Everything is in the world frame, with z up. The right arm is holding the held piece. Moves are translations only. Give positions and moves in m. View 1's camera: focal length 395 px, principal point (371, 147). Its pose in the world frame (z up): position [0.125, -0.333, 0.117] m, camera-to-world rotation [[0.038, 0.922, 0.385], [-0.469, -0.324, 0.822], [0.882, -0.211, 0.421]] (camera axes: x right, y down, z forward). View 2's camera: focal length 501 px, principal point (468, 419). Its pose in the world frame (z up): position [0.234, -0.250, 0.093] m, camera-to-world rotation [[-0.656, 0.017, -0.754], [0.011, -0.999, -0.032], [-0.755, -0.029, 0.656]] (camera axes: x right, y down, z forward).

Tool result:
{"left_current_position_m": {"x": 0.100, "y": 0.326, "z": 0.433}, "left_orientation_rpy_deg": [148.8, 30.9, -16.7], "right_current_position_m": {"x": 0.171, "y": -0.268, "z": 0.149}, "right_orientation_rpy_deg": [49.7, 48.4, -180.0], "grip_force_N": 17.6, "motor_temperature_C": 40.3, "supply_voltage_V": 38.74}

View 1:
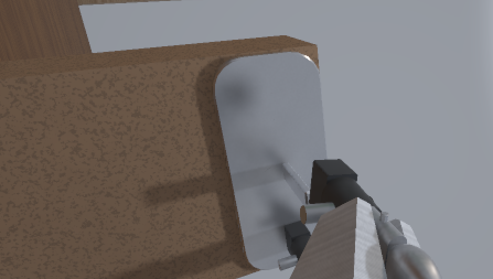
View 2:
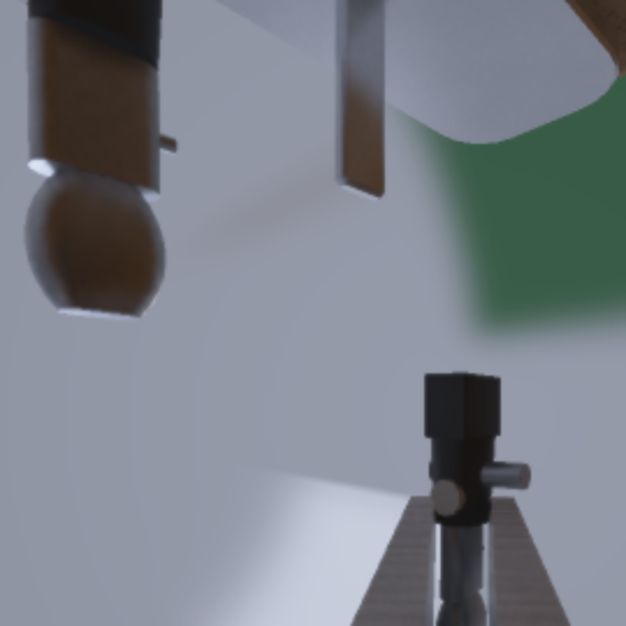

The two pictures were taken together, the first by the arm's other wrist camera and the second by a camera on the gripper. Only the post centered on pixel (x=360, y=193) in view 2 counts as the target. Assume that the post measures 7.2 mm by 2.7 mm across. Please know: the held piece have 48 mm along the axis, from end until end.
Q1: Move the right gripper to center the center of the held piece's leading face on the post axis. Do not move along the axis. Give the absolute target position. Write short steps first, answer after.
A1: Now at {"x": 0.171, "y": -0.268, "z": 0.149}
Move by {"x": 0.019, "y": 0.000, "z": 0.003}
x: 0.171 + 0.019 = 0.190
y: -0.268 + 0.000 = -0.268
z: 0.149 + 0.003 = 0.152
Answer: {"x": 0.190, "y": -0.268, "z": 0.152}

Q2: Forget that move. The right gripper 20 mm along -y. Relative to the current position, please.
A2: {"x": 0.000, "y": -0.020, "z": 0.000}
